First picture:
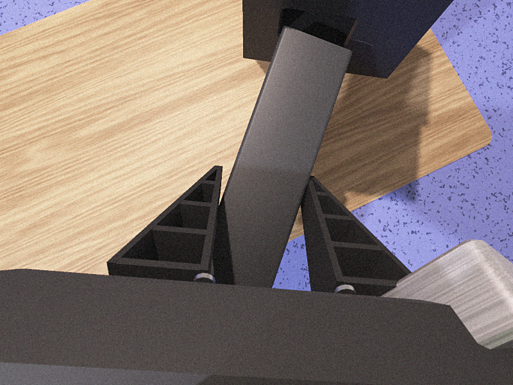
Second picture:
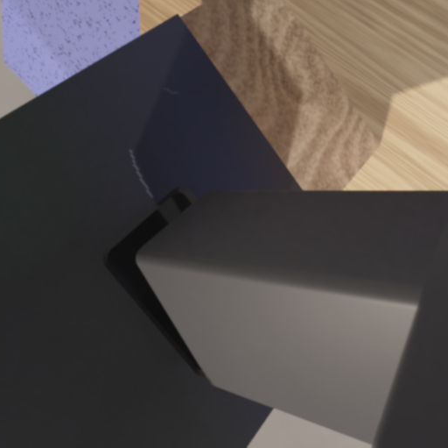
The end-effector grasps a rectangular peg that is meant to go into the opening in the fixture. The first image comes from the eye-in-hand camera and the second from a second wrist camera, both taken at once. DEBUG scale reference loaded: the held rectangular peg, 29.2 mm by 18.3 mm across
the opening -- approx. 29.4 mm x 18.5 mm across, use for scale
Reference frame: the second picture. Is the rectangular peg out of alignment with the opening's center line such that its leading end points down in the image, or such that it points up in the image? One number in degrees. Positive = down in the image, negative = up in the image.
-4

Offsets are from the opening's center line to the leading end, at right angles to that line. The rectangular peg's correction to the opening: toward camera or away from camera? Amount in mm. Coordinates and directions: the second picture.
Away from camera, 0.8 mm.

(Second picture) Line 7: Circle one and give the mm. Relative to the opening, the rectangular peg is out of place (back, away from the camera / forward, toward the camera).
Forward, toward the camera, 0.8 mm

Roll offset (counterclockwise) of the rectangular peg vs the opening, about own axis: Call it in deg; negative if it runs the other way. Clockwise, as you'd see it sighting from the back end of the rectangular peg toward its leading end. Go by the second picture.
-4

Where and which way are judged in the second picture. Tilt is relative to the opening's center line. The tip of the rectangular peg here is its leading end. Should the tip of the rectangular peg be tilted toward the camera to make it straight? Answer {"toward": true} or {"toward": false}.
{"toward": false}
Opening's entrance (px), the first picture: [315, 28]
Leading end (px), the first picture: [313, 48]
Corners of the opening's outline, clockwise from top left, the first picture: [283, 9], [356, 20], [343, 46], [279, 36]
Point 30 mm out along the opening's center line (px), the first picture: [307, 95]
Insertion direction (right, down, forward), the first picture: [0.14, -0.98, 0.16]
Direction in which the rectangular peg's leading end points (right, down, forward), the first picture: [0.33, -0.94, 0.07]
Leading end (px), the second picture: [213, 286]
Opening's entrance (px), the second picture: [193, 279]
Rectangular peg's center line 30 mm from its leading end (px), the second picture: [351, 311]
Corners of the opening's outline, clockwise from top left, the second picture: [104, 256], [182, 188], [267, 298], [204, 375]
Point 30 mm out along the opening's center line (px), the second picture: [283, 284]
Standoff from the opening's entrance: 10.0 mm
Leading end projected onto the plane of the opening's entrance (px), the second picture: [188, 284]
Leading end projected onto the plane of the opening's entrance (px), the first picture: [316, 27]

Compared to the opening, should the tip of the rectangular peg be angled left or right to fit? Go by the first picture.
Left.

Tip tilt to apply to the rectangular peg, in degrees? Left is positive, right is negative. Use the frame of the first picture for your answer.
+12°

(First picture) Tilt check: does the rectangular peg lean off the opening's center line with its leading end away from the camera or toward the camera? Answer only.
Toward
